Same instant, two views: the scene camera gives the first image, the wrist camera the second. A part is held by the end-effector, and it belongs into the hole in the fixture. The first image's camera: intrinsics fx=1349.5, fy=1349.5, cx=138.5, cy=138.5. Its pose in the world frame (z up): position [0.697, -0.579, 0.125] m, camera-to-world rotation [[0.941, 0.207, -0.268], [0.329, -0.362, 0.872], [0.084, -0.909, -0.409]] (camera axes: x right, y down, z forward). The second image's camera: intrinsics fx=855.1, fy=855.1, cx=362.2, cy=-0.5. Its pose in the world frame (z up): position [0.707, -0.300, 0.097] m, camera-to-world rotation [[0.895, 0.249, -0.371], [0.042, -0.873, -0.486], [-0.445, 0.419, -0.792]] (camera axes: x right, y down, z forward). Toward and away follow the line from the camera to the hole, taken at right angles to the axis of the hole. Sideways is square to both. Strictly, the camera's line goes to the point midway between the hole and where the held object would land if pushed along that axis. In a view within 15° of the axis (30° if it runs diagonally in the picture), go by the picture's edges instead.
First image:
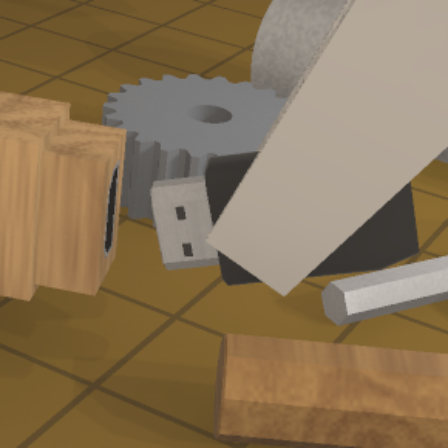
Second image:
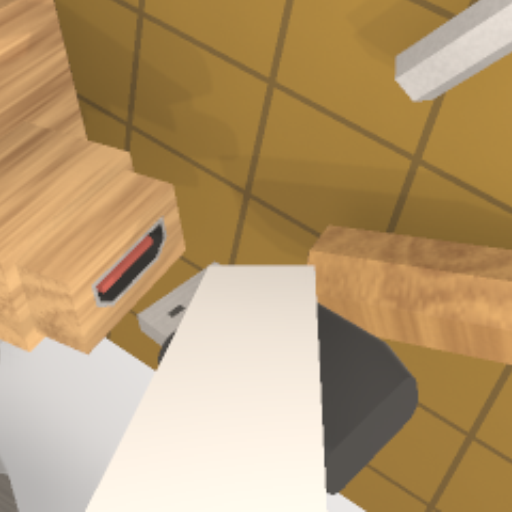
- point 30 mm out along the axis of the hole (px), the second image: [305, 328]
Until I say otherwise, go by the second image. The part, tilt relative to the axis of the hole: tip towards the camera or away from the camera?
away
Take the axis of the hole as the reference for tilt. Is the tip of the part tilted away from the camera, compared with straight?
Yes
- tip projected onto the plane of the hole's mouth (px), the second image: [134, 282]
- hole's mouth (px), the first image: [110, 212]
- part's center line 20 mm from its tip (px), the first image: [287, 214]
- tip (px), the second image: [179, 298]
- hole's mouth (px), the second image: [132, 265]
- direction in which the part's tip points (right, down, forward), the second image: [-0.73, -0.18, 0.66]
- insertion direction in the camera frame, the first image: [-0.97, -0.17, 0.17]
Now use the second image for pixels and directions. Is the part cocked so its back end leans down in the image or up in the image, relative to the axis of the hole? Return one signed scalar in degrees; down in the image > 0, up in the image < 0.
+9.3
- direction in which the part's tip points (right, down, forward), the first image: [-0.97, 0.12, 0.19]
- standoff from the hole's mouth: 0.0084 m
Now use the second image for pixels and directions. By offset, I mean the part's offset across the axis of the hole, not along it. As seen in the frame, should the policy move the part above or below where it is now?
Above
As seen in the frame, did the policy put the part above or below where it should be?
Below
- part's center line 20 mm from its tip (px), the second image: [268, 360]
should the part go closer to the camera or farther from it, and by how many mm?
closer to the camera, 2.3 mm
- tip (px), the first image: [158, 228]
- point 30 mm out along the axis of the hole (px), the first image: [299, 246]
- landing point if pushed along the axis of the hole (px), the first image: [106, 219]
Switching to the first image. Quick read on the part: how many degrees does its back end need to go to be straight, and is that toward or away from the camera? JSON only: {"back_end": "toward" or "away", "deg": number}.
{"back_end": "away", "deg": 2.7}
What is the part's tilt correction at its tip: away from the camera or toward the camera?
The tip needs 2.7° toward the camera.
